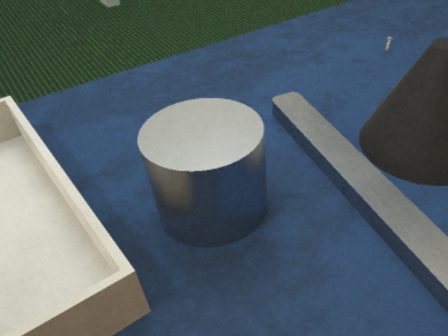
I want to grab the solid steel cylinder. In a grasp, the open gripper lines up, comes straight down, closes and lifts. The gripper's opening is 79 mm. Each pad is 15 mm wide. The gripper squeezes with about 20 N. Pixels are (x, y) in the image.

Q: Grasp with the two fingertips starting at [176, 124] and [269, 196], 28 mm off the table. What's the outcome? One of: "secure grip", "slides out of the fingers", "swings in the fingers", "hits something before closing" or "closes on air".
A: secure grip
